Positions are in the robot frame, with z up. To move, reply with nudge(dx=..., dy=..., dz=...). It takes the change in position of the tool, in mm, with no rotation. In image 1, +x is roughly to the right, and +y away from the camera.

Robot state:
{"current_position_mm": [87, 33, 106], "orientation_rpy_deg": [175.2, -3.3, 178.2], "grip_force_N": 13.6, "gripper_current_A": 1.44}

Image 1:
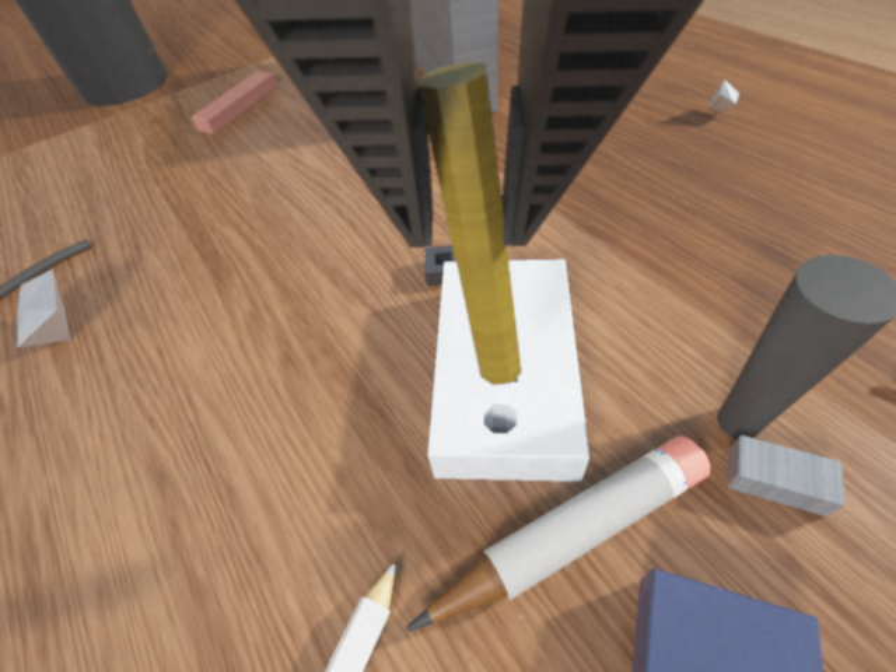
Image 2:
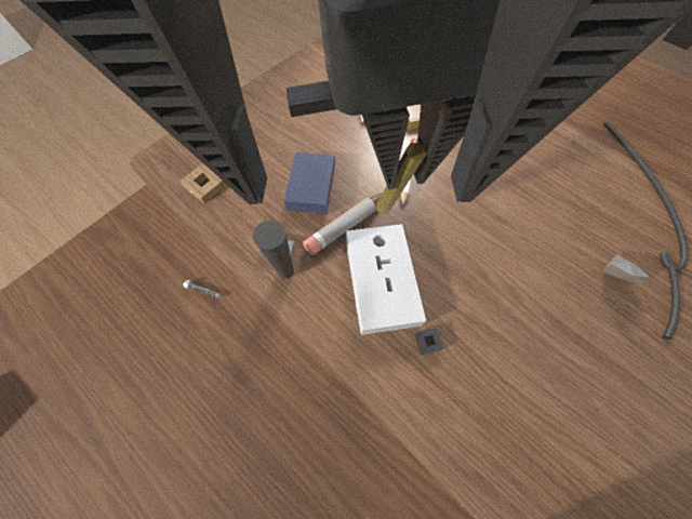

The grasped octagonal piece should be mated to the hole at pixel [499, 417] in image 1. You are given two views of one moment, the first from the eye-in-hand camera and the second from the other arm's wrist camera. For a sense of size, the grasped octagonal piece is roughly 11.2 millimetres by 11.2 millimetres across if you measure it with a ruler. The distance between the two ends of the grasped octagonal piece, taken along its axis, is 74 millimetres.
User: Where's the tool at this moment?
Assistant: [87, 33, 106]
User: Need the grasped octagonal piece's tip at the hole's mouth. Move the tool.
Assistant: nudge(dx=0, dy=8, dz=-42)
